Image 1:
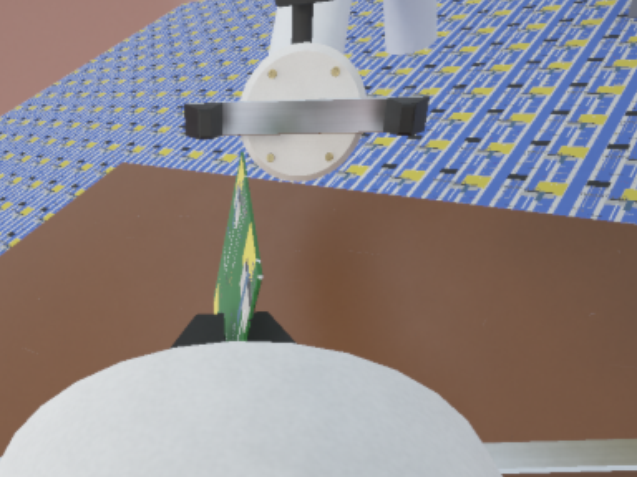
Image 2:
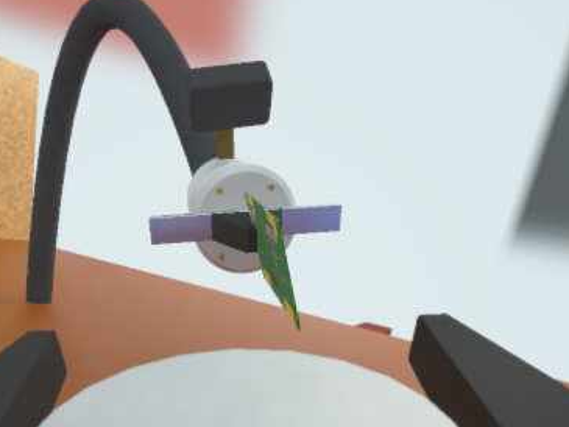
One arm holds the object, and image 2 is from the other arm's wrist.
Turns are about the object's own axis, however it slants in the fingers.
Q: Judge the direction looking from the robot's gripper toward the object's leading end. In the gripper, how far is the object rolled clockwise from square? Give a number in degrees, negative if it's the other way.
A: 12
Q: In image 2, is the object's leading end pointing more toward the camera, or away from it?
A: Toward
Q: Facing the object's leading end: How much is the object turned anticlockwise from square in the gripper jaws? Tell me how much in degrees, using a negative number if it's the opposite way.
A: 12
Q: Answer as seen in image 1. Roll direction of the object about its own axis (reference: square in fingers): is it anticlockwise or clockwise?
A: Clockwise
